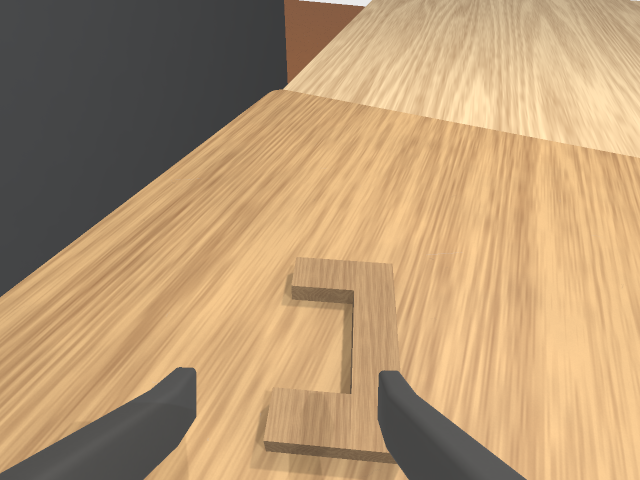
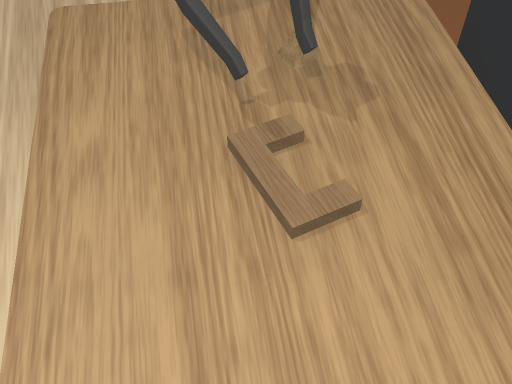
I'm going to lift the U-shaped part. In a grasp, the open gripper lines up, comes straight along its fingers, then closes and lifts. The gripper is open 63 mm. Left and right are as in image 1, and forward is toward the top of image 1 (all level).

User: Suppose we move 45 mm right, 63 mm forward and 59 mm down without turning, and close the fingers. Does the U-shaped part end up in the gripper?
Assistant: Yes.

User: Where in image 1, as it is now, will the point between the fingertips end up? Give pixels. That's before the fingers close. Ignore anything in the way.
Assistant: (377, 333)
